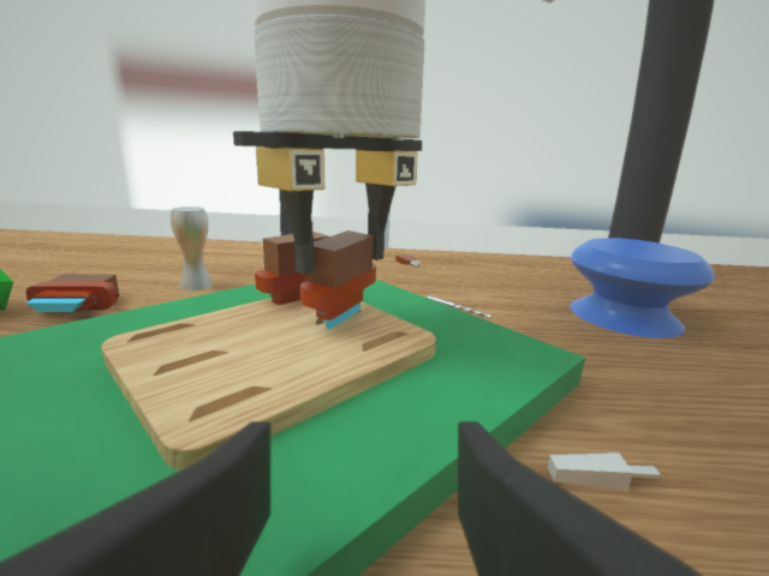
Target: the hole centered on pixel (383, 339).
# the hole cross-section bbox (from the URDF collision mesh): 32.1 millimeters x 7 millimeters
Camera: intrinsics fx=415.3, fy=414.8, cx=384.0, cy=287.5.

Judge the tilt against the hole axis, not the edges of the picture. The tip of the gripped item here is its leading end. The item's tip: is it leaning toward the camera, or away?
away
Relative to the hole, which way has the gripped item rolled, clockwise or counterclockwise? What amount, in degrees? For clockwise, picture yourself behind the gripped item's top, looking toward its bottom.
Counterclockwise, 17 degrees
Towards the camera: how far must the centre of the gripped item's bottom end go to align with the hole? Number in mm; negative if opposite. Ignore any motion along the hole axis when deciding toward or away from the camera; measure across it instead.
23.8
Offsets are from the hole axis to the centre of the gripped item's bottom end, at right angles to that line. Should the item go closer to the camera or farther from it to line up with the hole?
Closer
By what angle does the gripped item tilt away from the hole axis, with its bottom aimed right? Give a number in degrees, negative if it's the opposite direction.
-1
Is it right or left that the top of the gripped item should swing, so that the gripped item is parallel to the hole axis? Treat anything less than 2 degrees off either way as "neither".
neither
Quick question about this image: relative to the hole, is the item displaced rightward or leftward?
It's displaced leftward.
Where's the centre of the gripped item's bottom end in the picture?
[340, 318]
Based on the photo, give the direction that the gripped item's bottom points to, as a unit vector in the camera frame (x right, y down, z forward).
[-0.06, 0.92, 0.38]
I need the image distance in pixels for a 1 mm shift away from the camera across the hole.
0.9
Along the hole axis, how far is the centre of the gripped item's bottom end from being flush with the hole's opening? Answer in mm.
0.9 mm
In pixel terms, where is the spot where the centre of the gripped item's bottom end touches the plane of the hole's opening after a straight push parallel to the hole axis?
[340, 319]
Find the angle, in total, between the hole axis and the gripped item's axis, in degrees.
3 degrees
